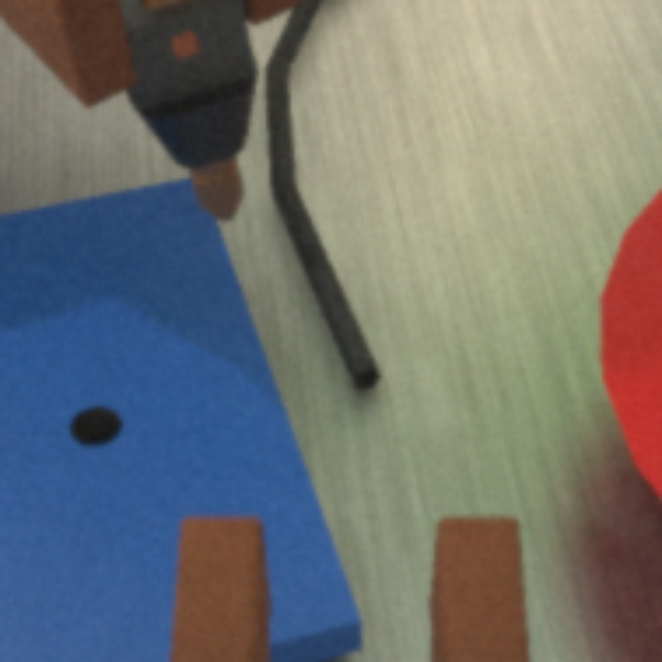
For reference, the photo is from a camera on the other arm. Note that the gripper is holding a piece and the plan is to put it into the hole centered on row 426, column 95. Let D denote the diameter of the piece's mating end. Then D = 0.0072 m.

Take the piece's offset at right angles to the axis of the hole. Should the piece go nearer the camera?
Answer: Yes
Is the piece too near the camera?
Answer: No
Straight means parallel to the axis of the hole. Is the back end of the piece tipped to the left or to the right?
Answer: left
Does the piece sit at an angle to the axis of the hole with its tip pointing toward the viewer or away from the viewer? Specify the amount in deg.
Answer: 3° away
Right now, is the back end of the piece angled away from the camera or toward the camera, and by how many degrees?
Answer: Toward the camera, 3 degrees
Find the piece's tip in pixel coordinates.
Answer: (225, 214)
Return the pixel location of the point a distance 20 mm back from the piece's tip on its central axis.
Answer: (197, 105)
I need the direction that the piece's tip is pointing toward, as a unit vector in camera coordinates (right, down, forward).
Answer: [0.11, 0.51, 0.85]
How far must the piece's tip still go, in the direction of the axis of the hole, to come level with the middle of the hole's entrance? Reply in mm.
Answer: 22.4 mm
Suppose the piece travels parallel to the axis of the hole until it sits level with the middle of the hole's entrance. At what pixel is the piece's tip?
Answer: (237, 323)
